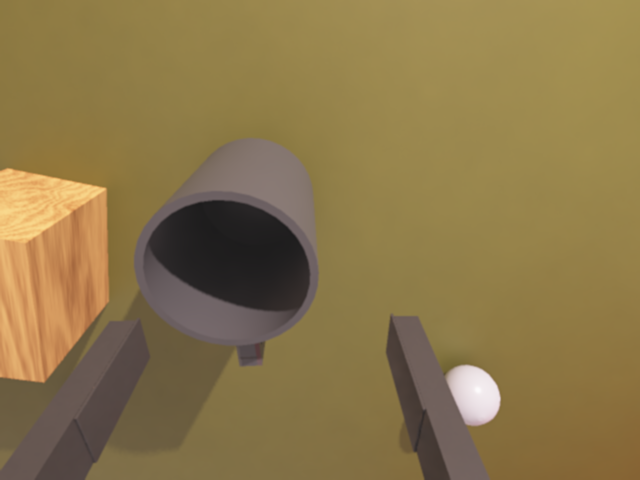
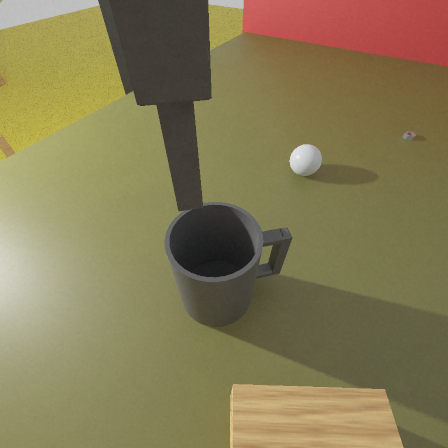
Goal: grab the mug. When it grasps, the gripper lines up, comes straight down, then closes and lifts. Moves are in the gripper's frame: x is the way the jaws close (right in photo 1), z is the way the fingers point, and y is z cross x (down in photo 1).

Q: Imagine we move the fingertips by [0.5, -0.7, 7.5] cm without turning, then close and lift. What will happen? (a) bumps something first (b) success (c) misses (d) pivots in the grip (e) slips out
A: b

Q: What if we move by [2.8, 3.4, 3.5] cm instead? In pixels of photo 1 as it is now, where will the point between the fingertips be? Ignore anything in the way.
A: [348, 339]

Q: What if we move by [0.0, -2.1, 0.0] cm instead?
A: [263, 270]
